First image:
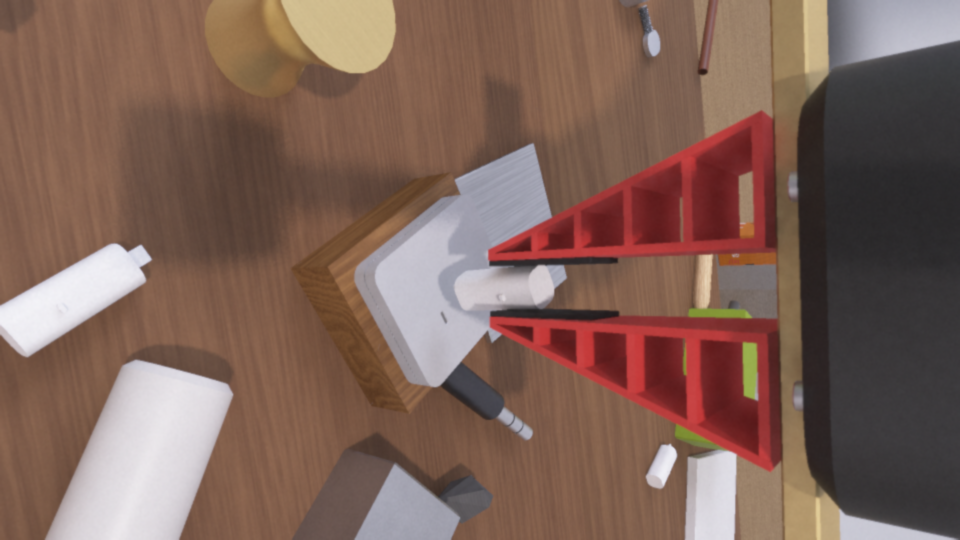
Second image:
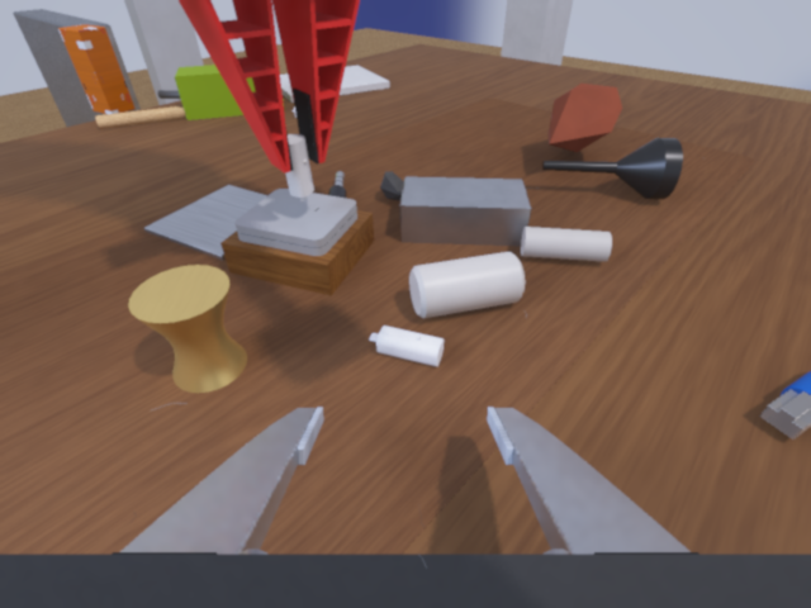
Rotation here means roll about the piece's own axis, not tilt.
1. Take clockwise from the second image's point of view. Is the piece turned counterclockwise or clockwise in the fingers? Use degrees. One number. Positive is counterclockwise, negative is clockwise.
27.2

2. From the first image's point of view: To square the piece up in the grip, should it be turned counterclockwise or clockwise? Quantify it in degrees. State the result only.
27.2° clockwise
